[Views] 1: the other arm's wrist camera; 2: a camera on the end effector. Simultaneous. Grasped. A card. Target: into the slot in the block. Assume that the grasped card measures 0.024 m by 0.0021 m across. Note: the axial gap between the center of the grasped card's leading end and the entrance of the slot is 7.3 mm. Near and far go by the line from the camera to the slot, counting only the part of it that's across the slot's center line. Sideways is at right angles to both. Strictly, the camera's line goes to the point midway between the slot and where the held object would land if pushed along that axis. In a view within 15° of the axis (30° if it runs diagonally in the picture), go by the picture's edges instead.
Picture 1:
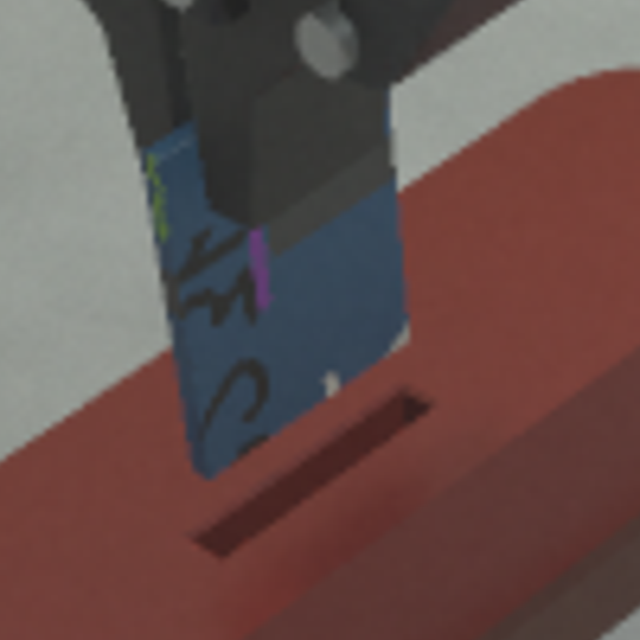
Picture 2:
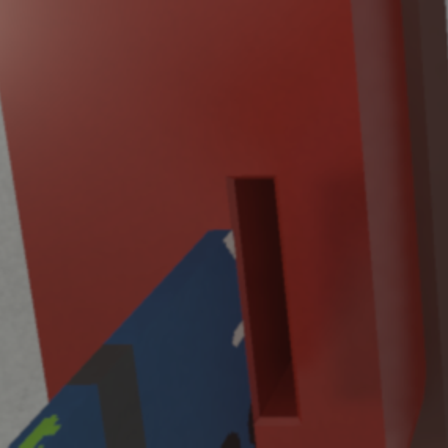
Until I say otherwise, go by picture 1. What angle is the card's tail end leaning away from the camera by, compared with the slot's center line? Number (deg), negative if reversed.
0
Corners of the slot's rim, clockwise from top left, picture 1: [191, 535], [401, 386], [433, 403], [221, 555]
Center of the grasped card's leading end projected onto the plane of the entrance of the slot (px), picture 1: [310, 470]
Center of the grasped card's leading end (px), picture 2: [235, 352]
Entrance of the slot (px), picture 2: [264, 304]
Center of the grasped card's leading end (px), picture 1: [303, 406]
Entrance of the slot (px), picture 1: [313, 468]
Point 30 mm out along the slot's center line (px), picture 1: [279, 182]
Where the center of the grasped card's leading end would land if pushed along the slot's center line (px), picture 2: [265, 307]
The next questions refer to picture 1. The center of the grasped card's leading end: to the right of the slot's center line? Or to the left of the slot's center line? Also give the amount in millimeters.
0.3 mm left
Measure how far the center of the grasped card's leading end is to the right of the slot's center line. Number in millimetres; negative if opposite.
-0.3
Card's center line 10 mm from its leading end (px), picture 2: [184, 428]
